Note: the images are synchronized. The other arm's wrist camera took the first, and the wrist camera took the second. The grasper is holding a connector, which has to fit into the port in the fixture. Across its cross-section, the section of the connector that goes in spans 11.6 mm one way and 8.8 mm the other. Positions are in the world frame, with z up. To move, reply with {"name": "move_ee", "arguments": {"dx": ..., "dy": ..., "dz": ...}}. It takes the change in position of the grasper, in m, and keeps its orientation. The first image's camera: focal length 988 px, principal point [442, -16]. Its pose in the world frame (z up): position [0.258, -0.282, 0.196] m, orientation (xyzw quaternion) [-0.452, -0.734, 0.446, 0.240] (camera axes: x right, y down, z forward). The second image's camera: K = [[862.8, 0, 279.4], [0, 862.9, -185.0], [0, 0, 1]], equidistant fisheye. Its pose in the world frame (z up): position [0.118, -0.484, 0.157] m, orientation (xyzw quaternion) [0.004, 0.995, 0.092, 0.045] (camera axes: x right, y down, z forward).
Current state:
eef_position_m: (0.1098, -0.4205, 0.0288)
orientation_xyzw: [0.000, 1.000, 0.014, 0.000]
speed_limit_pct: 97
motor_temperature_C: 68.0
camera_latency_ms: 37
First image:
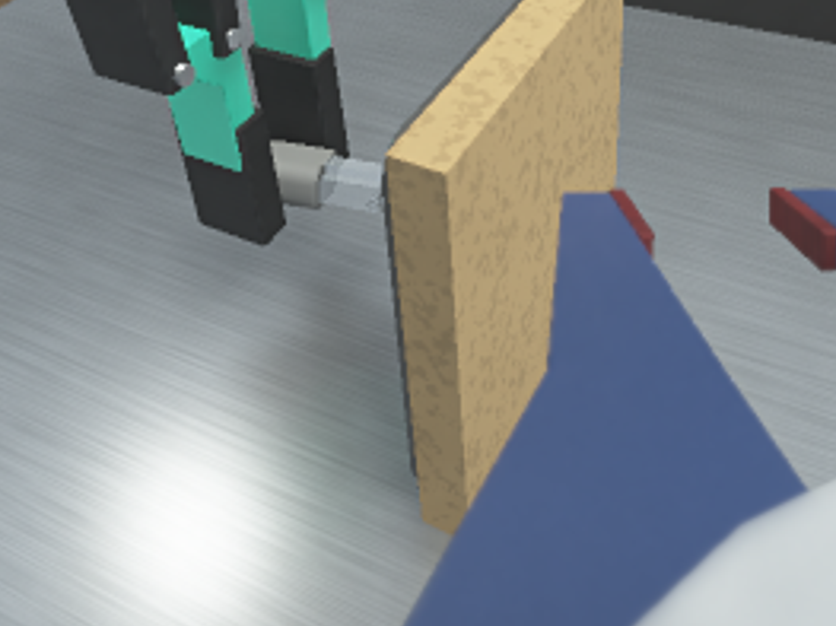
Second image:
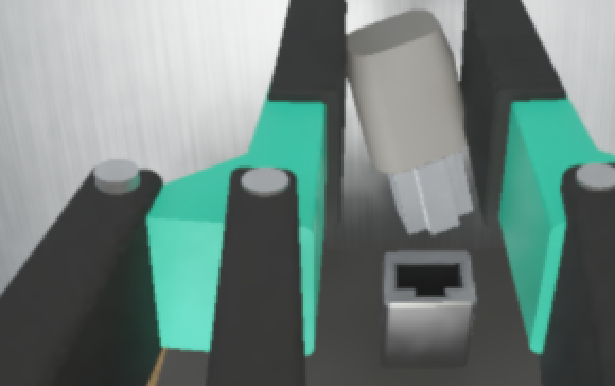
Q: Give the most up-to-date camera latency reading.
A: 37 ms
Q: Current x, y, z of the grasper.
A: (0.1098, -0.4205, 0.0288)
